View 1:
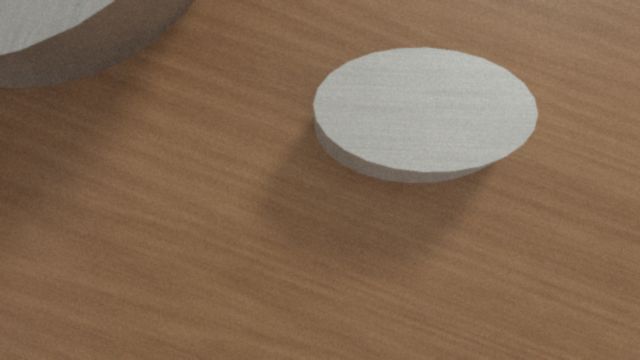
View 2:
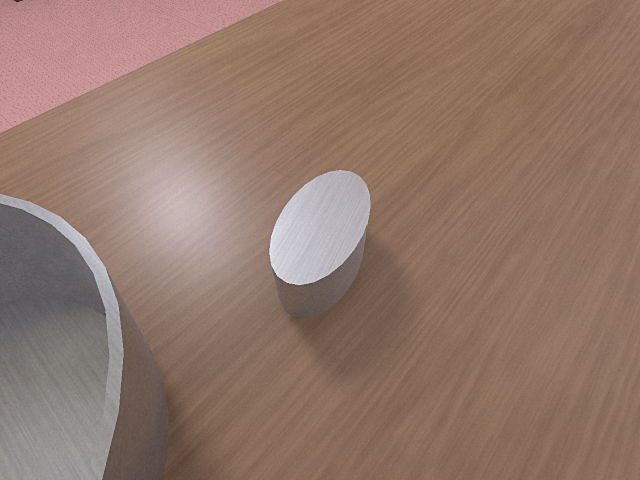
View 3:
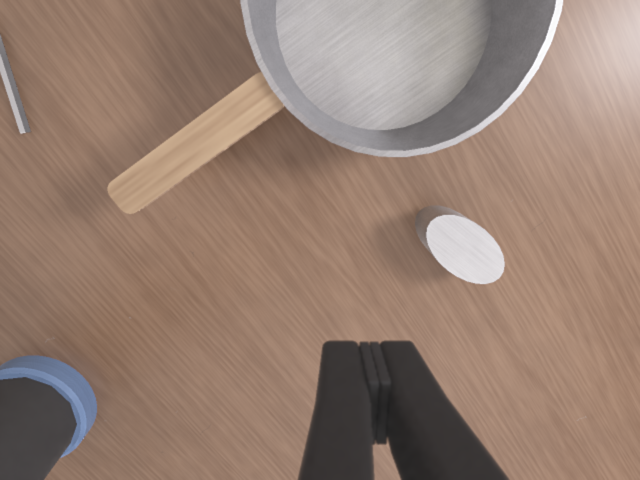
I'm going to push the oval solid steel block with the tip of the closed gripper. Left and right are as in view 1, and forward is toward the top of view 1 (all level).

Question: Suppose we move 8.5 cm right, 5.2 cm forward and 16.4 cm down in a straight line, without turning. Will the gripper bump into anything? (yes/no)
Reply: no
